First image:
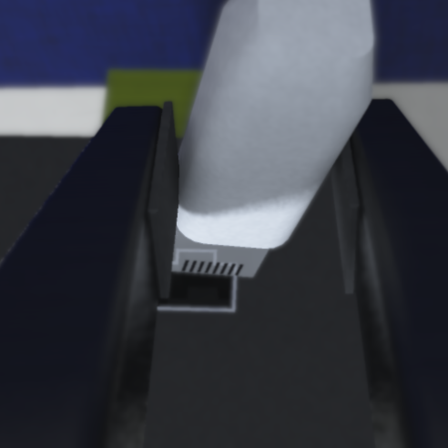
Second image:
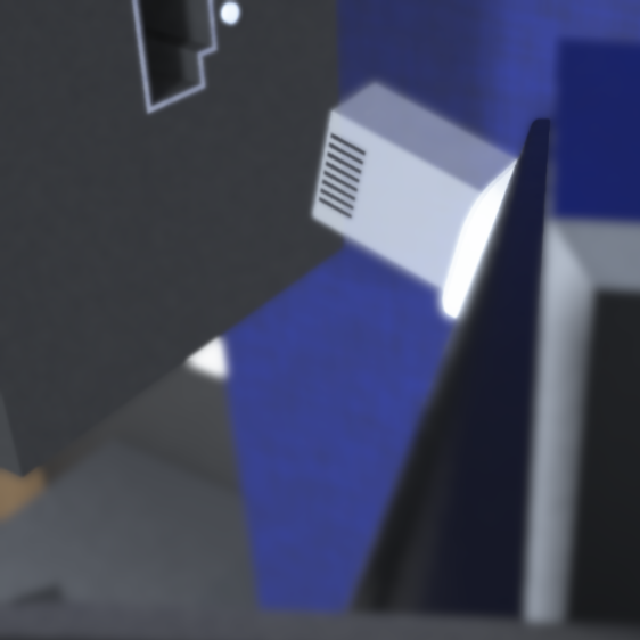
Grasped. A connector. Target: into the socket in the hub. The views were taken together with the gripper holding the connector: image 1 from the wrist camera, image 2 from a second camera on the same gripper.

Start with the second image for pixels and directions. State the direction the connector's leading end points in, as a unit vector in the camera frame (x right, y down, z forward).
[-0.87, -0.48, 0.13]
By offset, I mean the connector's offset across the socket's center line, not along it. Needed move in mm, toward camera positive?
-1.4 mm
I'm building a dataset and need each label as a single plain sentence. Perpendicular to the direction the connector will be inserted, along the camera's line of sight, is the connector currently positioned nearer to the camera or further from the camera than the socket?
It is positioned nearer to the camera.
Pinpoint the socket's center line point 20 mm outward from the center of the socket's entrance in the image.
(344, 85)
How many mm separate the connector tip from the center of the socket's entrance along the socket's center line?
22.2 mm
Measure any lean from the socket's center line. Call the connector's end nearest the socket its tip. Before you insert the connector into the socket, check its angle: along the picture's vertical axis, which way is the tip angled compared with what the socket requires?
Up
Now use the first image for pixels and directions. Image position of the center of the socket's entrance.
(194, 286)
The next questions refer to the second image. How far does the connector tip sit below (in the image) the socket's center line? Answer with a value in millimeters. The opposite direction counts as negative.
5.5
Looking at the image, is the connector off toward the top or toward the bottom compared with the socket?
It's off toward the bottom of the image.
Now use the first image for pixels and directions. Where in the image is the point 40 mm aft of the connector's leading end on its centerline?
(288, 72)
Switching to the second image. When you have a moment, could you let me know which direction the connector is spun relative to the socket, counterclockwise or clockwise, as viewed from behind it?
Counterclockwise
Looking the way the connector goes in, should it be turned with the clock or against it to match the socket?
With it
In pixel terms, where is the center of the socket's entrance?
(169, 35)
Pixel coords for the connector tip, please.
(341, 149)
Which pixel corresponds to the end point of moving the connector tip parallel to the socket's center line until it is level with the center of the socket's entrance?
(145, 88)
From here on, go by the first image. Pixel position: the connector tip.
(209, 251)
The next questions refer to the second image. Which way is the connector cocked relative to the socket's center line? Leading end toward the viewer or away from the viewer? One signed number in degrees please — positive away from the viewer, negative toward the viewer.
-9
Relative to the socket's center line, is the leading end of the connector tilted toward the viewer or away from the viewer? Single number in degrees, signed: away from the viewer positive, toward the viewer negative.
-9
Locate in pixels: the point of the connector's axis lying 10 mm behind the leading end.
(437, 202)
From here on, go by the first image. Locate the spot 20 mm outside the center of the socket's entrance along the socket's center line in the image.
(181, 231)
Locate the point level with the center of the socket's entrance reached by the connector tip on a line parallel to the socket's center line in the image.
(219, 310)
